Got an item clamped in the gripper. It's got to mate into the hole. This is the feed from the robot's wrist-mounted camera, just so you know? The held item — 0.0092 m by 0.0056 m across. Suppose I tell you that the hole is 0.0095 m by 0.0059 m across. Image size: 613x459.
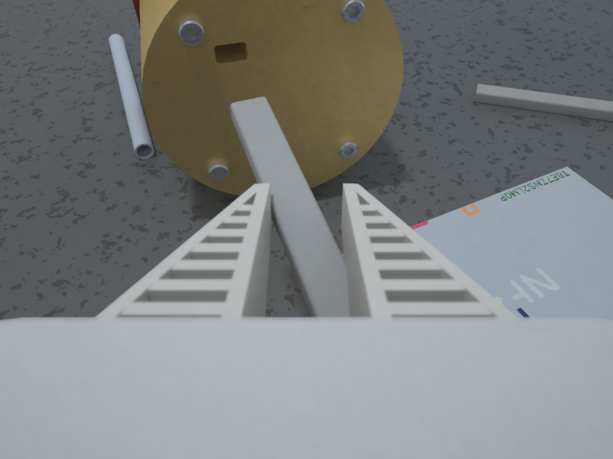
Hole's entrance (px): (231, 53)
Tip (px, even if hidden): (248, 107)
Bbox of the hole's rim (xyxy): [213, 41, 248, 64]
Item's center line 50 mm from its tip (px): (317, 263)
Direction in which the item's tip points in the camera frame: [-0.33, -0.74, 0.59]
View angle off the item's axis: 39°
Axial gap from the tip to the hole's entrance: 32 mm
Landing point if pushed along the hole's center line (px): (231, 49)
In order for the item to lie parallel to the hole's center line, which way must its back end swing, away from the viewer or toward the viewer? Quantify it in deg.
Toward, 7°
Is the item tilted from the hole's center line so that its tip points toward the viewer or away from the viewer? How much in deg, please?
Toward, 7°
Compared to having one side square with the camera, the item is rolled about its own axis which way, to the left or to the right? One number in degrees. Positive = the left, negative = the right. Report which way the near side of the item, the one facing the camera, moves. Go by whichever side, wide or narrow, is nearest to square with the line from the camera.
-15
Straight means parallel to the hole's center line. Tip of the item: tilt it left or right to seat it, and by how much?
Right by 5°
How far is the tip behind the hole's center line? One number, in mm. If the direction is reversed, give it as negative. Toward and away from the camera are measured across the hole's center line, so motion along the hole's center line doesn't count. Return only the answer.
-1
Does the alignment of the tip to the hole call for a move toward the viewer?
No
